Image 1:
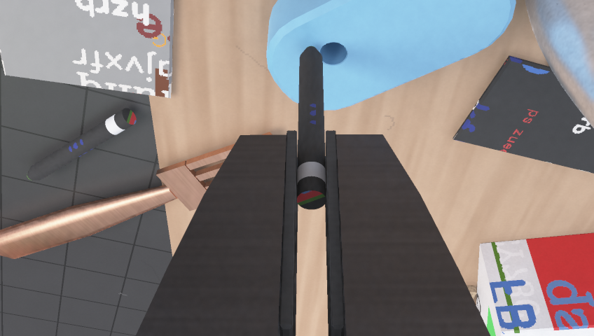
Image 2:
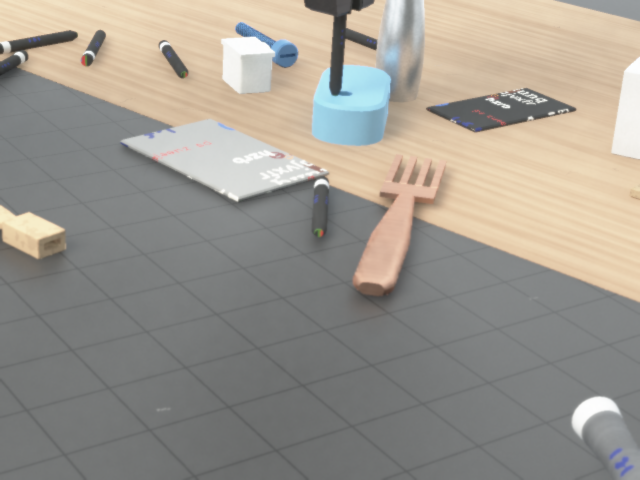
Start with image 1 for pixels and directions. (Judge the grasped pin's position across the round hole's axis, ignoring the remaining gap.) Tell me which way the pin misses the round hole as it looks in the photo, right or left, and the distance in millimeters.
Left, 4.8 millimeters
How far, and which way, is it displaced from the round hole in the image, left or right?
4.8 mm left
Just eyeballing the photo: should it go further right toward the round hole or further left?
It should go further right.
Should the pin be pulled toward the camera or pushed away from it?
pushed
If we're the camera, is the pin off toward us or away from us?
toward us
